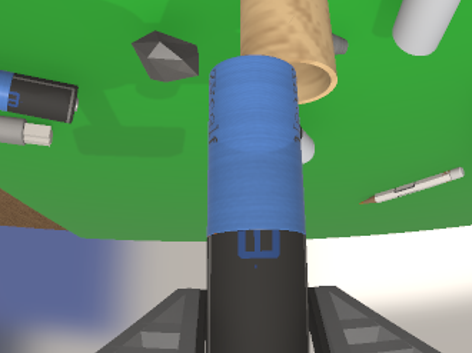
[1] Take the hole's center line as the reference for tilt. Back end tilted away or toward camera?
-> away

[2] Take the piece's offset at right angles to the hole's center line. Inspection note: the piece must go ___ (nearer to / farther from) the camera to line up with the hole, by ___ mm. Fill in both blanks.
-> Farther from, 7.4 mm

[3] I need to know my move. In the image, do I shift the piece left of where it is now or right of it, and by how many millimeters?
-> Right of it, 7.8 mm

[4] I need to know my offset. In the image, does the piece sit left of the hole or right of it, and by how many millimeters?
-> Left of it, 7.8 mm

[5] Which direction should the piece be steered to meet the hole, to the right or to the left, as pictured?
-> It should be steered to the right.
